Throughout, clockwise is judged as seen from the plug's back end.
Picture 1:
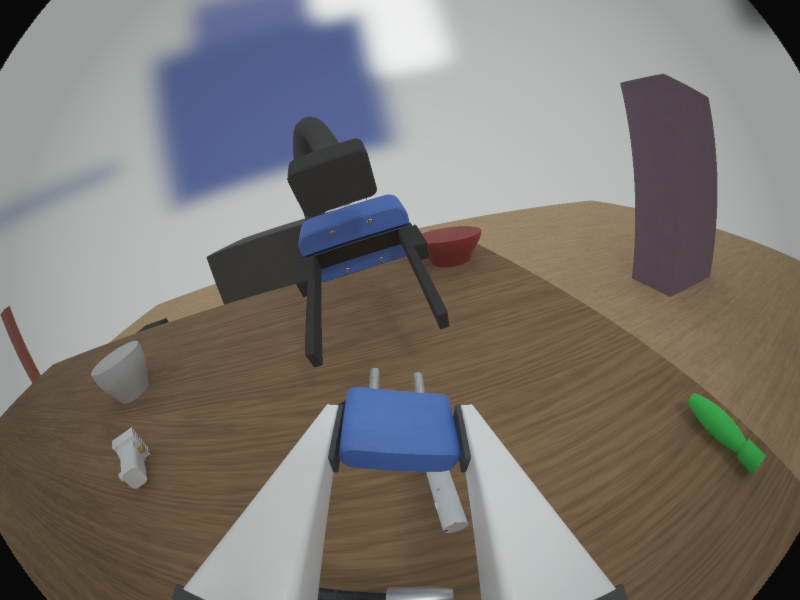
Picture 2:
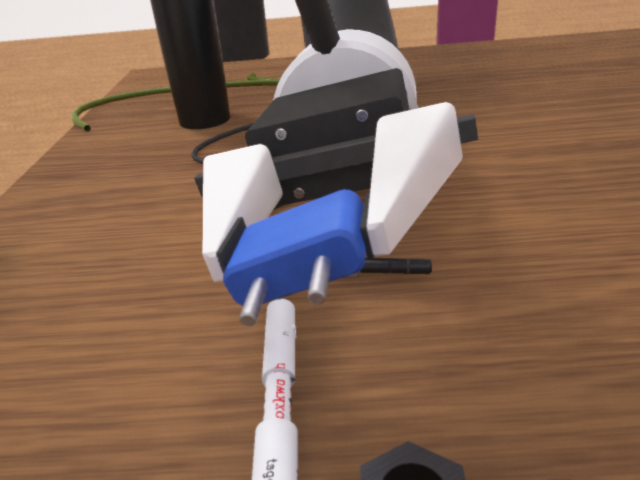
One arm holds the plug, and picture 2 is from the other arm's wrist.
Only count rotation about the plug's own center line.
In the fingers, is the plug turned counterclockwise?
no
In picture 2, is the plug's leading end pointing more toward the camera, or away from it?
toward
